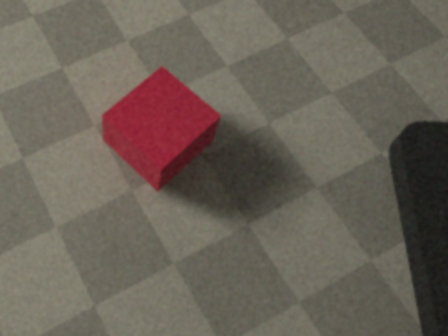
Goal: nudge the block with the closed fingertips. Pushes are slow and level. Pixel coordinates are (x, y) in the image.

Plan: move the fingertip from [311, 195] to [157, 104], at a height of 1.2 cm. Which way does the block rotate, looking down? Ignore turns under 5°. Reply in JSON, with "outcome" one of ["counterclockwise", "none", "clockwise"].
{"outcome": "counterclockwise"}
